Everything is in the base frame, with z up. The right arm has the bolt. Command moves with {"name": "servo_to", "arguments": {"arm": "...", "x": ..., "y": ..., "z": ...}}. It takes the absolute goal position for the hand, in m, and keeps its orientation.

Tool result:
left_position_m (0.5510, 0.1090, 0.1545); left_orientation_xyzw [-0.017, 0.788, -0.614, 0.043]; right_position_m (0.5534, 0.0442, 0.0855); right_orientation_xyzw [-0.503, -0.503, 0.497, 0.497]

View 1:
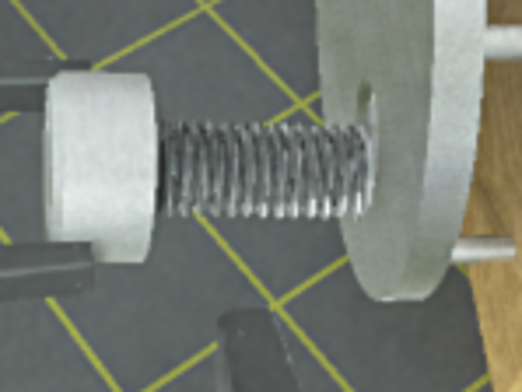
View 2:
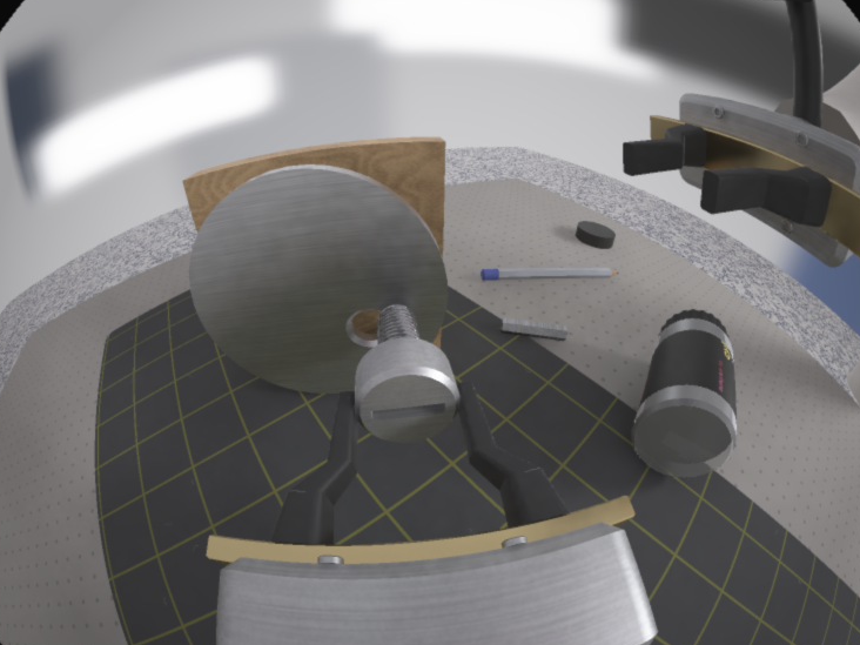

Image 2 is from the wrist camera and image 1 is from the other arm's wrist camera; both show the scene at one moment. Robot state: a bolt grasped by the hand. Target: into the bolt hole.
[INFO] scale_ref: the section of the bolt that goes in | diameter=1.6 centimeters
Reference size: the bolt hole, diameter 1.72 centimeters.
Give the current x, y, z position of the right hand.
(0.5534, 0.0442, 0.0855)
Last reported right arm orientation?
[-0.503, -0.503, 0.497, 0.497]
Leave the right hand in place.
{"name": "servo_to", "arguments": {"arm": "right", "x": 0.5534, "y": 0.0442, "z": 0.0855}}
